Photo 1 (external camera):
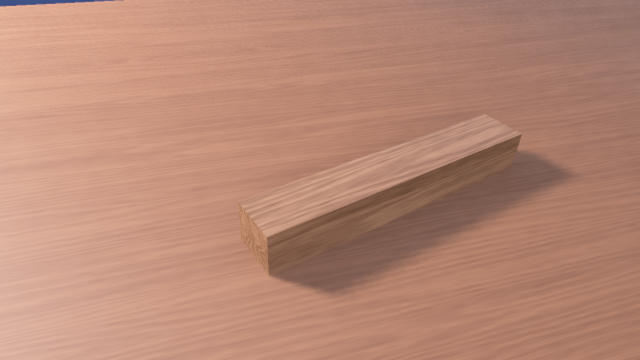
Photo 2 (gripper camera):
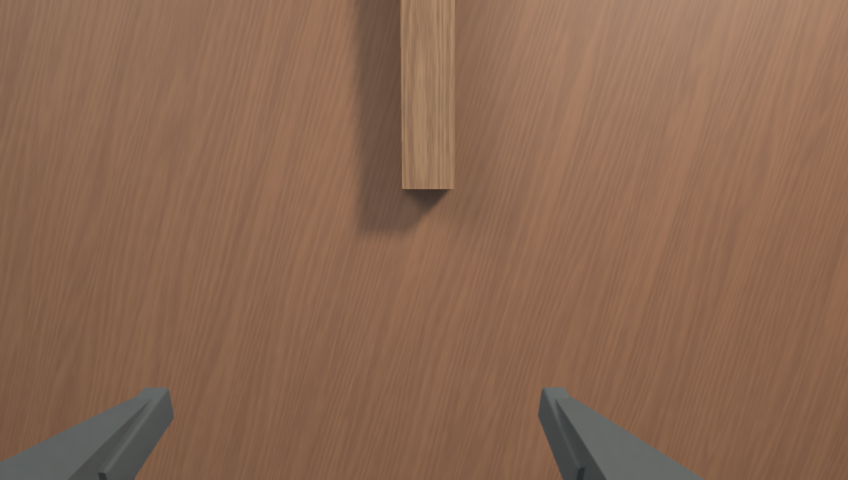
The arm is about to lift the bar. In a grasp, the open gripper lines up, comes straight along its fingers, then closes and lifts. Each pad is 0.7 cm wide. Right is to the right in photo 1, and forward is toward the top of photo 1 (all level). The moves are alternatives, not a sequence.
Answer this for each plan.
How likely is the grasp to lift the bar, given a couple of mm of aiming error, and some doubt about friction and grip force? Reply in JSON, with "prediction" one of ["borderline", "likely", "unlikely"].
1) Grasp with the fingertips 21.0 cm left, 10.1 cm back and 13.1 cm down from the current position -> {"prediction": "unlikely"}
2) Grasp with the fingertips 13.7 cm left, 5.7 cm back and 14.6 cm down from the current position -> {"prediction": "likely"}
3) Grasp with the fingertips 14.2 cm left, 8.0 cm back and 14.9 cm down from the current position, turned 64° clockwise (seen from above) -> {"prediction": "unlikely"}
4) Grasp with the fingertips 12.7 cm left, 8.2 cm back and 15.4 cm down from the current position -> {"prediction": "likely"}
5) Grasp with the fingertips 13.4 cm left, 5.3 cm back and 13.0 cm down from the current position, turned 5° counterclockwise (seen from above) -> {"prediction": "unlikely"}
